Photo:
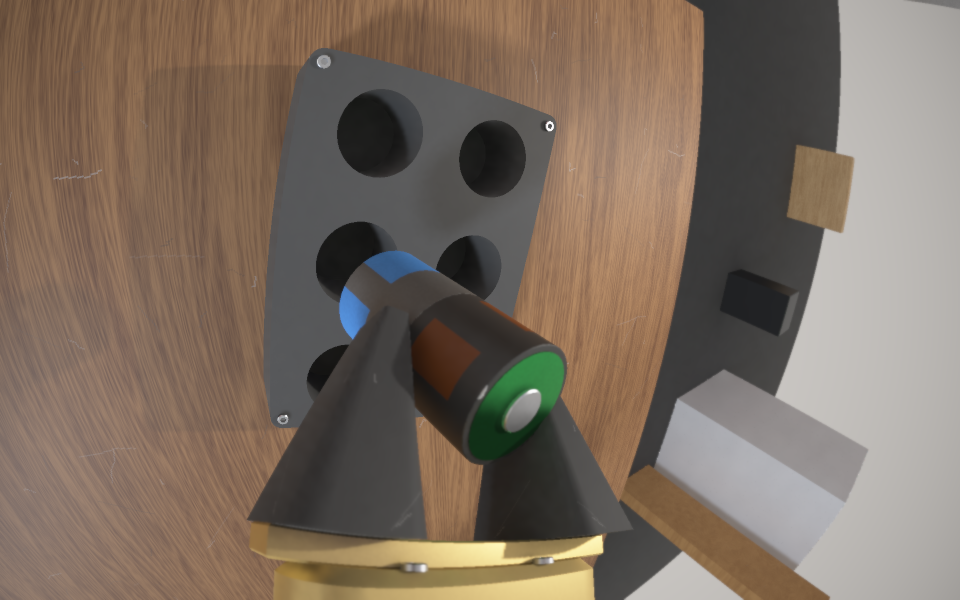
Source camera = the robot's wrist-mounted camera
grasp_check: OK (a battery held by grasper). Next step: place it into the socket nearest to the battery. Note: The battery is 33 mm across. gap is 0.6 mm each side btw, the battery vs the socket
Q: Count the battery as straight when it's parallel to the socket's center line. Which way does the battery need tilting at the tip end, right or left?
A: Right
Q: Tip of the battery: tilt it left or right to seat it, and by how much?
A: Right by 9.5°
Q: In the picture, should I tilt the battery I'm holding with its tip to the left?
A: No
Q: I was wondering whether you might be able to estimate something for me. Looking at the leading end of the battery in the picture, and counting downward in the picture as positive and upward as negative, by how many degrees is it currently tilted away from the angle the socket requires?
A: -6.9°
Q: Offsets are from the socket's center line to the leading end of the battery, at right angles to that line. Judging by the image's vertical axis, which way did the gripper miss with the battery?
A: Down
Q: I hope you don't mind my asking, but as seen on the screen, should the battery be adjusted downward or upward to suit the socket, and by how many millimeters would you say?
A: Upward, 1.9 mm
